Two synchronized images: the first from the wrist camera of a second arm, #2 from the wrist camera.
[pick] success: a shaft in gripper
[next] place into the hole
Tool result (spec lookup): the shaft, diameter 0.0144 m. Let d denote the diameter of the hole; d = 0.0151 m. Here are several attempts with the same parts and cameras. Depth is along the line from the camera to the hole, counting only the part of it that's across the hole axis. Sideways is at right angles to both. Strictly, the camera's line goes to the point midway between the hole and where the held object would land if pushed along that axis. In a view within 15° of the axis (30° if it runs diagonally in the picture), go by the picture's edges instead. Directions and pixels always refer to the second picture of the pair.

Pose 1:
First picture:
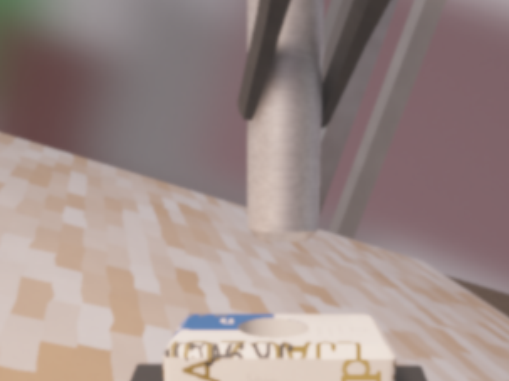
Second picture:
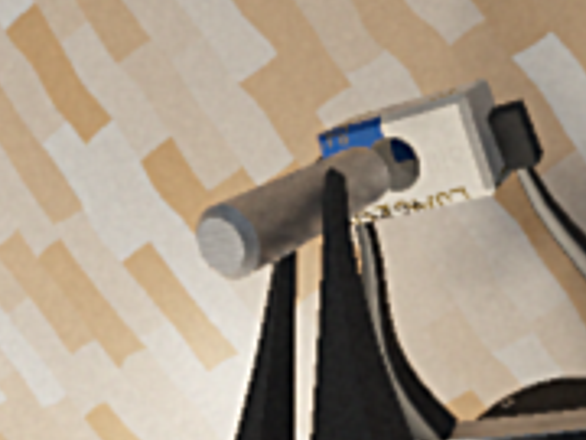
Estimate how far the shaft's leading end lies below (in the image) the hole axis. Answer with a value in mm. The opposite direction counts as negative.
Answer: -3
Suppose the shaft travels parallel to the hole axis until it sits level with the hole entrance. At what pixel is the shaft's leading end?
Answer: (396, 153)
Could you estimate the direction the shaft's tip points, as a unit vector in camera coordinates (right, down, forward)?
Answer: [0.49, -0.09, 0.86]

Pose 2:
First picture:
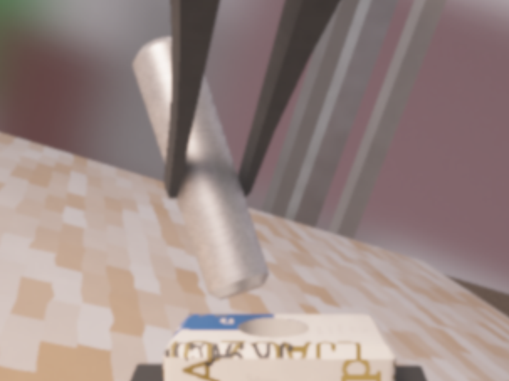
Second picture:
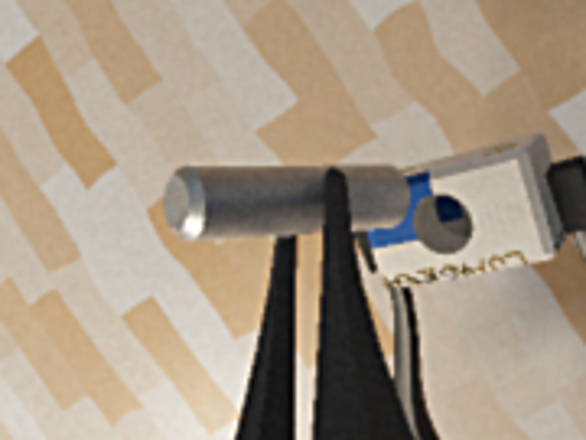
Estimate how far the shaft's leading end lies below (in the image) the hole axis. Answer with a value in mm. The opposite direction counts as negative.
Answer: -7
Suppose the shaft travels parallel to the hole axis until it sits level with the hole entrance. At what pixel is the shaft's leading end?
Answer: (402, 190)
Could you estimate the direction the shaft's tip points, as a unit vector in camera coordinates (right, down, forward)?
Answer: [0.77, 0.09, 0.63]

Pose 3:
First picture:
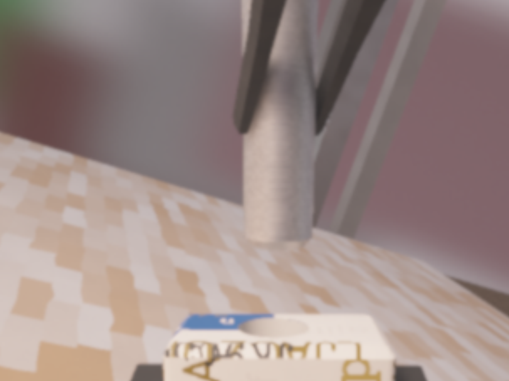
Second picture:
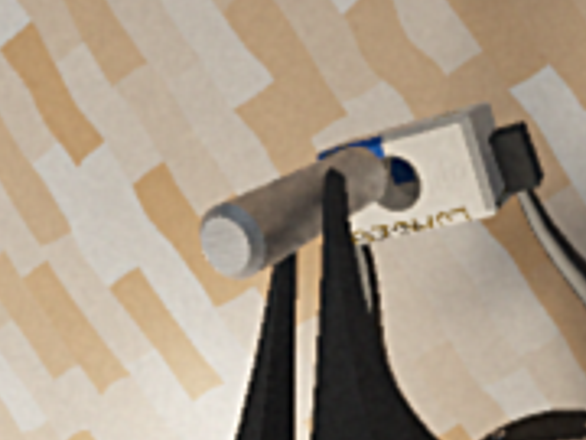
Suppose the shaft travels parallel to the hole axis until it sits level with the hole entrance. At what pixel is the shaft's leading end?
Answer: (389, 159)
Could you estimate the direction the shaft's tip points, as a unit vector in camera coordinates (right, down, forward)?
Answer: [0.46, -0.08, 0.88]

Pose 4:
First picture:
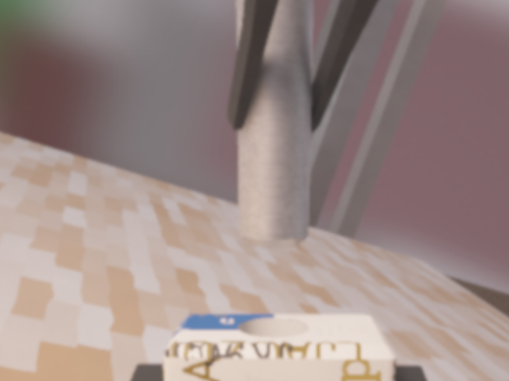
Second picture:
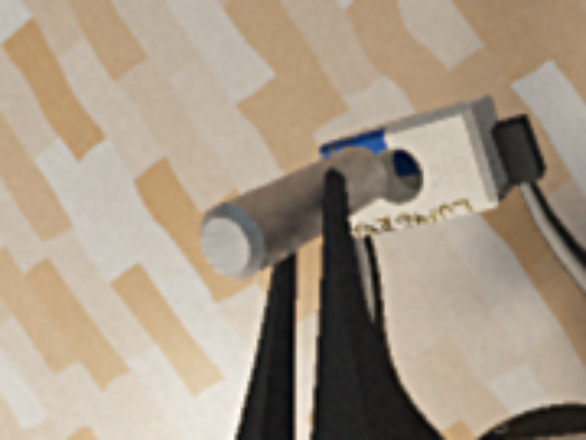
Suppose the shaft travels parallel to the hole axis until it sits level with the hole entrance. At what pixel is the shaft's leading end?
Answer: (390, 159)
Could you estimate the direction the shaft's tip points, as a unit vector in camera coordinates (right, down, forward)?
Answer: [0.47, -0.09, 0.88]
